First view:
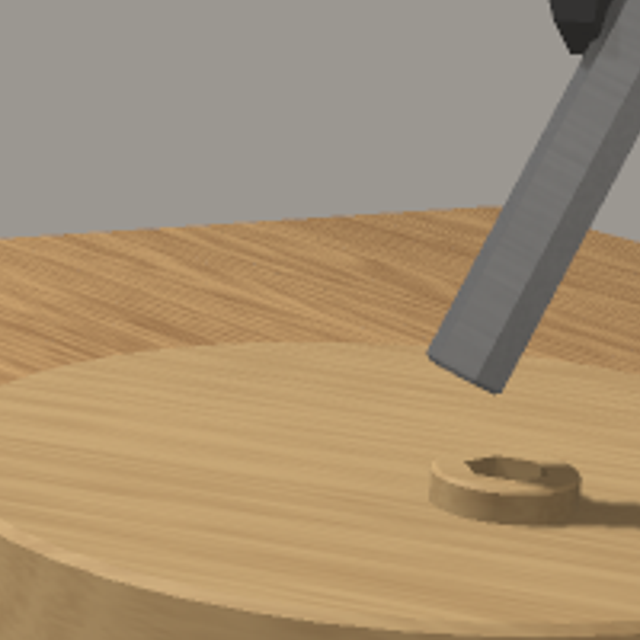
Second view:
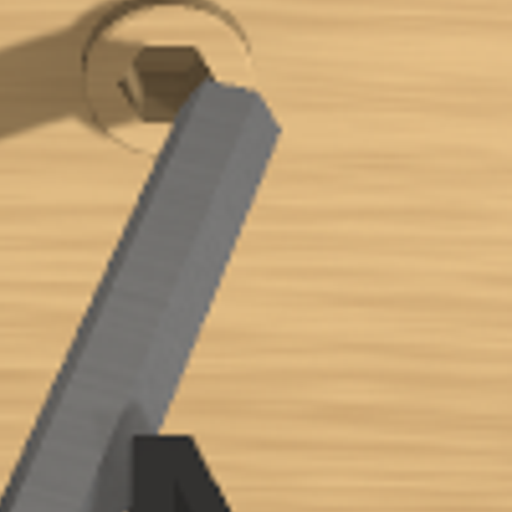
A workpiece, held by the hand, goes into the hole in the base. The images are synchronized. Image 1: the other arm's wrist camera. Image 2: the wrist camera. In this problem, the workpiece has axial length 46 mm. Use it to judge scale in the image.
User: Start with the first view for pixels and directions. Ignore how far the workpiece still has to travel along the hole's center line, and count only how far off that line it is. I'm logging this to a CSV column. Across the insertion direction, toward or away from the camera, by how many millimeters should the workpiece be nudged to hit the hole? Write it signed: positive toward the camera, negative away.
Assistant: -1
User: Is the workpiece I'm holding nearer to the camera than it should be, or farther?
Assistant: It's nearer than it should be.
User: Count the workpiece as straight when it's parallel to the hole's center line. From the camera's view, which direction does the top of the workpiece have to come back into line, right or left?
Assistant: Left
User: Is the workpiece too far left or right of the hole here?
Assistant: left
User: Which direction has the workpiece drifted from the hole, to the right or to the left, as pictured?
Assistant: It has drifted to the left.
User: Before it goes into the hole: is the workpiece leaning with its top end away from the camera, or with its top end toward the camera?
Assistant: away
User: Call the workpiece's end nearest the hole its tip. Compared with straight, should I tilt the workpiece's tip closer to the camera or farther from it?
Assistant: Farther from the camera.
